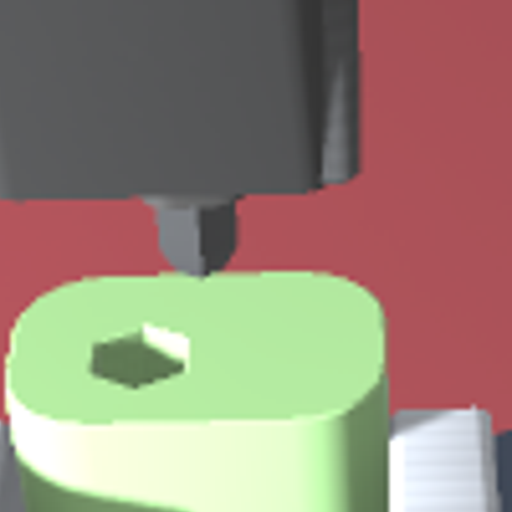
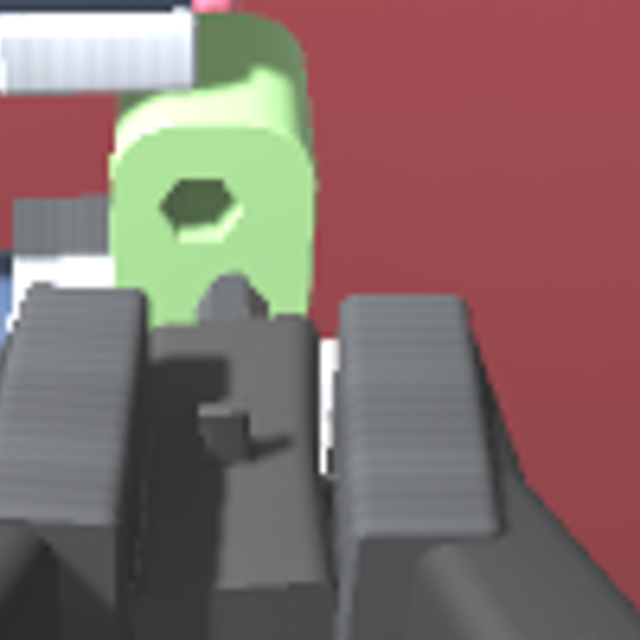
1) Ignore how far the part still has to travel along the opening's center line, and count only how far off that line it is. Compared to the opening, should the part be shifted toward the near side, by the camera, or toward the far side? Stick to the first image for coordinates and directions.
Toward the near side, 2.0 mm.
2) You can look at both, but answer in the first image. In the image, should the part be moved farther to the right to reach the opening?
No
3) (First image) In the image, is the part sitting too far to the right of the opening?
Yes
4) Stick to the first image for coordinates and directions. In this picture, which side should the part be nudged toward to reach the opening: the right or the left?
It should be nudged toward the left.
